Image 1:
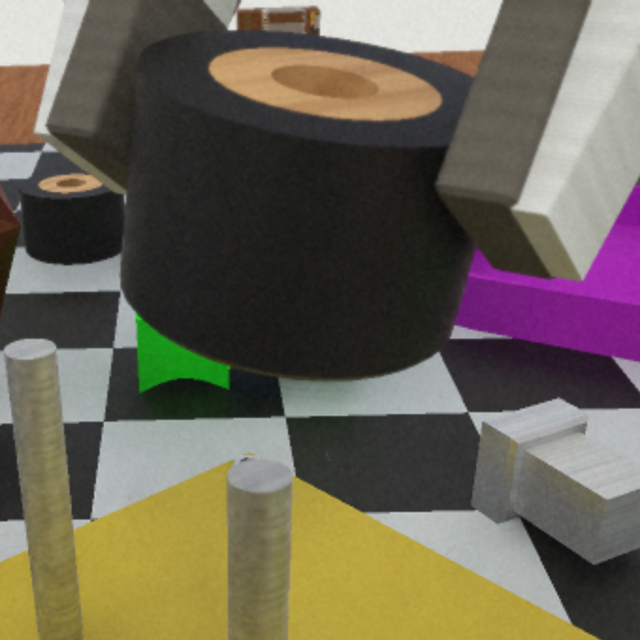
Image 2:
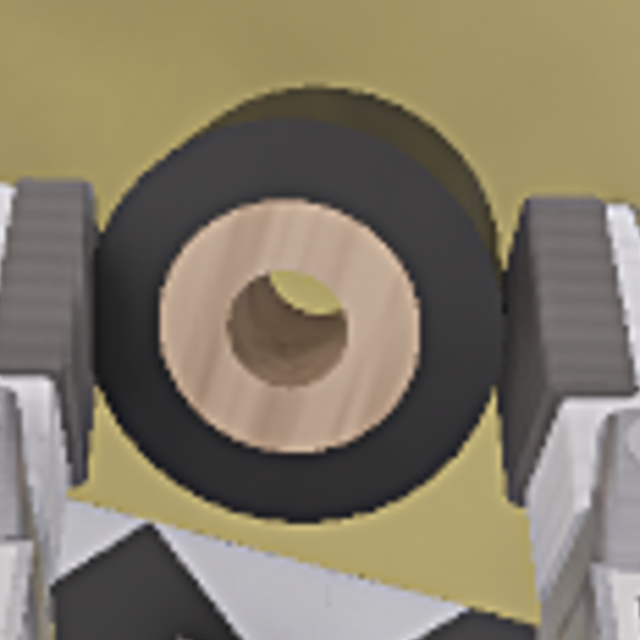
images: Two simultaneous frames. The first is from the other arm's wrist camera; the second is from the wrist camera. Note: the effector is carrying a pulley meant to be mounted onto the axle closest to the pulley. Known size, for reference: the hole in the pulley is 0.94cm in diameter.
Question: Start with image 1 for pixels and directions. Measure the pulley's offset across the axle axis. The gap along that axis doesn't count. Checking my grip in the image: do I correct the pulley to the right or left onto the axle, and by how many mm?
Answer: Left, 2.2 mm
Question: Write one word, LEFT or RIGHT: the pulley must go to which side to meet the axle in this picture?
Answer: LEFT
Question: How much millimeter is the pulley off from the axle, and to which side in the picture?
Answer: 2.2 mm to the right
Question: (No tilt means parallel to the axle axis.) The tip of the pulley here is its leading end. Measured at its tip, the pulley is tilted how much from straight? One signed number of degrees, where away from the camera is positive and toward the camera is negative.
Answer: +4°
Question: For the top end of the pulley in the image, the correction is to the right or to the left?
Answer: left
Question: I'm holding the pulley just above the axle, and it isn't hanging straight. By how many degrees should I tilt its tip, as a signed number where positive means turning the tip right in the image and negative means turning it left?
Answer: 8°
